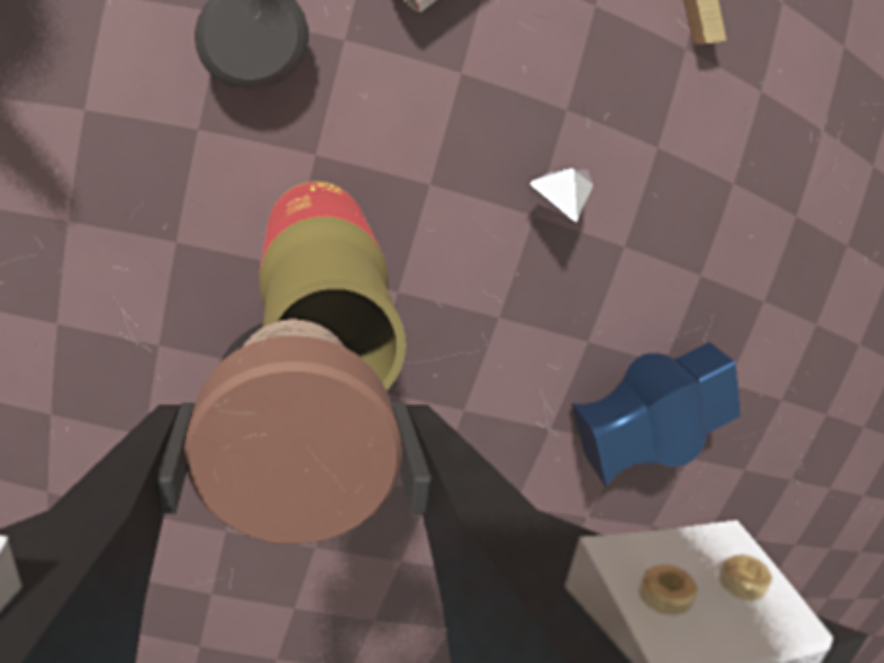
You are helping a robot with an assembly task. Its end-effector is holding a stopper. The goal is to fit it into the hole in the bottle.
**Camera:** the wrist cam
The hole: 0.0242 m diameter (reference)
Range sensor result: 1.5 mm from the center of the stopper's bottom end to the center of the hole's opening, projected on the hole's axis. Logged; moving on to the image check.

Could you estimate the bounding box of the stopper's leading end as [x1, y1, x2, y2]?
[236, 320, 351, 424]
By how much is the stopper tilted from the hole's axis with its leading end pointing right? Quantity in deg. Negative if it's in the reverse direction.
0
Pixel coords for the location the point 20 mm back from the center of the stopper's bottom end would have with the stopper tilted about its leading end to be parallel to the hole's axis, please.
(293, 427)
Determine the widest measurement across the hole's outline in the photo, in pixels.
127
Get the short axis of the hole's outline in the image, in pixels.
116
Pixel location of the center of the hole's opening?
(333, 349)
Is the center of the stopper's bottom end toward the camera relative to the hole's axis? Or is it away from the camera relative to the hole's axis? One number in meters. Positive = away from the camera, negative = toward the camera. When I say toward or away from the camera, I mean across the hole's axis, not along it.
0.0040
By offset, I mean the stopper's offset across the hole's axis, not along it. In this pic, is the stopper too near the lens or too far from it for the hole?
Too far
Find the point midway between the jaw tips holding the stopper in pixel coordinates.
(293, 418)
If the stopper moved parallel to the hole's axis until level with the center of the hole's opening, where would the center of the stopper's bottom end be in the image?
(293, 371)
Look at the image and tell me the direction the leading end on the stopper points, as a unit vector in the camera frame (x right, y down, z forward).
[0.00, -0.43, 0.90]
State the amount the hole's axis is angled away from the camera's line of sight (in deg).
24
